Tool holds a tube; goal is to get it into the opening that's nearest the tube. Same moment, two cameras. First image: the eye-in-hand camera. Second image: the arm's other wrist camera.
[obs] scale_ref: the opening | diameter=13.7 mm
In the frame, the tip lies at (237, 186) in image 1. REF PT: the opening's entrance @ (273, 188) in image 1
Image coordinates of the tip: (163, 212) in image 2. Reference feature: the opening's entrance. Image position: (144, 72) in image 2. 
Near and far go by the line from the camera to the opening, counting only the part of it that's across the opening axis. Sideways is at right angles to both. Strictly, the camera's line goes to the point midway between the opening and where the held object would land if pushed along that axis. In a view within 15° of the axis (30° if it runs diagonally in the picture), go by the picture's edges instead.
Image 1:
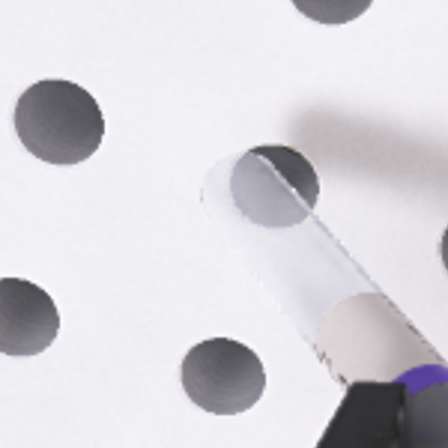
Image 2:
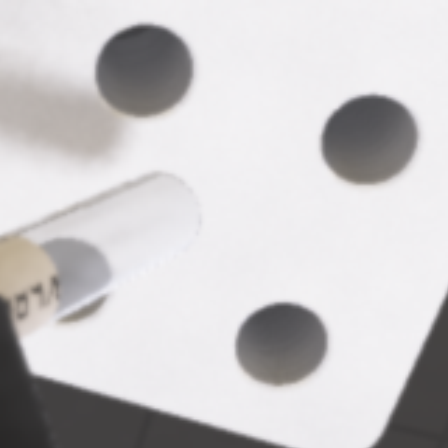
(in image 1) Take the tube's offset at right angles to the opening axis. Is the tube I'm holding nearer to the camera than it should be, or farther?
It's nearer than it should be.

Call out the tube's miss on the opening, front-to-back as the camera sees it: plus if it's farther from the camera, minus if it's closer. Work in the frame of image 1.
-8.3 mm

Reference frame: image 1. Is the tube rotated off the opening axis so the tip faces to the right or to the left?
Left

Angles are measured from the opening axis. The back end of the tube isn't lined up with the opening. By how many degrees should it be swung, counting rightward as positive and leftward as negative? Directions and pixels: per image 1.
-30.2°

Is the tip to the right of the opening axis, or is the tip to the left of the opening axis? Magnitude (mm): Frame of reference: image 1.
4.7 mm left

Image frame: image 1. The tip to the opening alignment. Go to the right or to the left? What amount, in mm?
4.7 mm right
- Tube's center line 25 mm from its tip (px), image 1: (306, 270)
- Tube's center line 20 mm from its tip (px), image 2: (96, 244)
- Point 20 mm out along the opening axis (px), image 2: (160, 121)
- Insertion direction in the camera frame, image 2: [0.01, -0.36, 0.93]
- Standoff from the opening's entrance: 27.6 mm
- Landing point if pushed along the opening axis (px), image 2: (141, 136)
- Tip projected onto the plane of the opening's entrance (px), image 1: (270, 128)
